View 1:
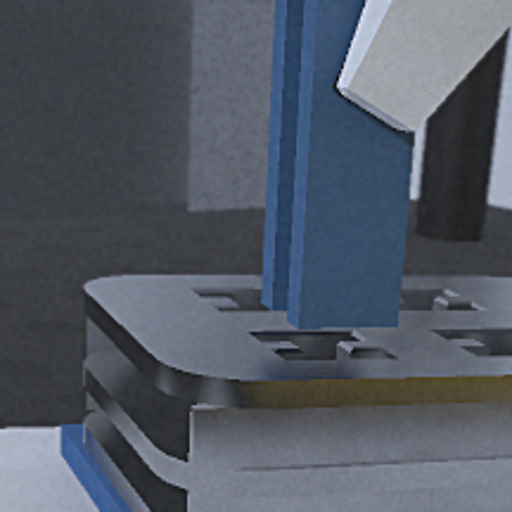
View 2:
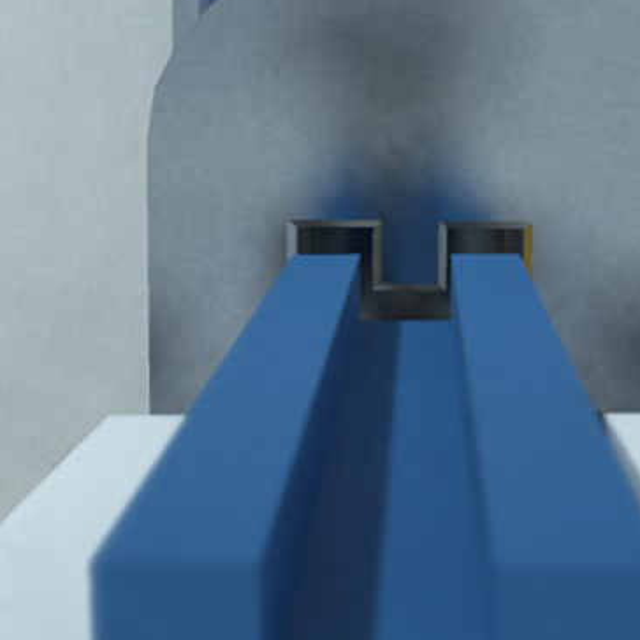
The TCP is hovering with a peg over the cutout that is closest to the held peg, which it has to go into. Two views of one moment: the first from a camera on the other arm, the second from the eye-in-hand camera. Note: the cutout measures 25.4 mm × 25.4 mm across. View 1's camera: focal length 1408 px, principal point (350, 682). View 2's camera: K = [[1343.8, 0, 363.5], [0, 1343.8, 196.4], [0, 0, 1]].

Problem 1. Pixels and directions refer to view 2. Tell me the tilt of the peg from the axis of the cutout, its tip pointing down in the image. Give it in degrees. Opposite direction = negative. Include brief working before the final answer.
Tip at (405, 365)
50 mm back along its center line: (396, 526)
If it were straight, that would be at (413, 536)
The difference has a component of 9.5 px up in the image
At about 13.76 px/mm, that's 9.5 / 13.76 = 0.7 mm
Its back end leans asin(0.7 / 50) = 1° that way, so its tip points down in the image
So: +1

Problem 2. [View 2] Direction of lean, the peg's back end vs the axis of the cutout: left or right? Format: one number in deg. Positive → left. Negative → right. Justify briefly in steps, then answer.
Tip at (405, 365)
50 mm back along its center line: (396, 526)
If it were straight, that would be at (413, 536)
The difference has a component of 16.9 px left
At about 14.27 px/mm, that's 16.9 / 14.27 = 1.2 mm
Its back end leans asin(1.2 / 50) = 1° that way, so its tip points right
So: +1

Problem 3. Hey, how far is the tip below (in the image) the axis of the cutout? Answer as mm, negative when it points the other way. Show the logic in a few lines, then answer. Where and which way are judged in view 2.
Tip at (405, 365), cutout at (408, 341)
Gap along the axis ≈ 7.0 mm
Pushed straight in, it lands at (405, 350)
Its miss has a component of 9.1 px down in the image
Scale that way ≈ 8.74 px/mm
Offset = 9.1 / 8.74 = 1.0 mm
So: +1.0
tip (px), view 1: (328, 314)
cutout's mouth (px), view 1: (321, 344)
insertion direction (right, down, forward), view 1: [-0.08, 0.89, 0.45]
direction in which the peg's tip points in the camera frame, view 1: [-0.08, 0.88, 0.47]
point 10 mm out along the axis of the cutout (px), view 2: (410, 362)
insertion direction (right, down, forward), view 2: [0.02, -0.12, 0.99]
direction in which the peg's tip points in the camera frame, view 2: [0.04, -0.10, 0.99]
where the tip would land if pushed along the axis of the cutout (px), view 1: (326, 345)
